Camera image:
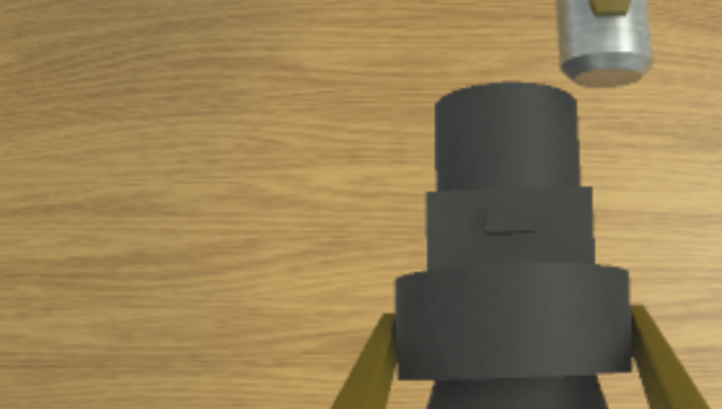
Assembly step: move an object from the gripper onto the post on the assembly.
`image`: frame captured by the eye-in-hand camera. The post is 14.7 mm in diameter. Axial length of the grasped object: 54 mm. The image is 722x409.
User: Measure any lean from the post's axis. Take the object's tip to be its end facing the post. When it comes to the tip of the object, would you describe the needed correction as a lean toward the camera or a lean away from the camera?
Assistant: Toward
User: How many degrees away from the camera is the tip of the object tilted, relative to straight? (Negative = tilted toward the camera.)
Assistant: 2°
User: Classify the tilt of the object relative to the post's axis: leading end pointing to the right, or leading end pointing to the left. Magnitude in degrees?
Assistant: 1° right
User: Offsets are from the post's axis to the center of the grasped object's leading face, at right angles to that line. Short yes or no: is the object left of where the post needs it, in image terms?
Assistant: Yes
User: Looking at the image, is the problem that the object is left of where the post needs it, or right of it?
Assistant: It's left of it.
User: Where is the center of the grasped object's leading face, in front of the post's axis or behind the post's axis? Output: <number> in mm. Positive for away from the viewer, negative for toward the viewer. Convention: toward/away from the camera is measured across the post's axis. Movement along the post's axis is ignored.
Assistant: +10
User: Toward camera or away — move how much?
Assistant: 10 mm toward the camera.
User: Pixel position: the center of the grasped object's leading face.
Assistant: (505, 104)
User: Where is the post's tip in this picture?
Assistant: (607, 78)
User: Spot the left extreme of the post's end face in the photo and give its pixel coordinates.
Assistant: (573, 80)
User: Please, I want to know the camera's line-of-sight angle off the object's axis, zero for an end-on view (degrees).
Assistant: 72
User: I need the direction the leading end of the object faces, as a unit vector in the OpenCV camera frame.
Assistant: [-0.04, -1.00, 0.02]
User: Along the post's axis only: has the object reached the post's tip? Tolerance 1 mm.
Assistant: Yes
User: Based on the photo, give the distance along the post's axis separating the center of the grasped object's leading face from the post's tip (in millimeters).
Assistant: 1
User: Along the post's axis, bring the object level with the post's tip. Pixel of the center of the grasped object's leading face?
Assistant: (505, 101)
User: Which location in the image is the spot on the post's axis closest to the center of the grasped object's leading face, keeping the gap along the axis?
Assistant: (608, 82)
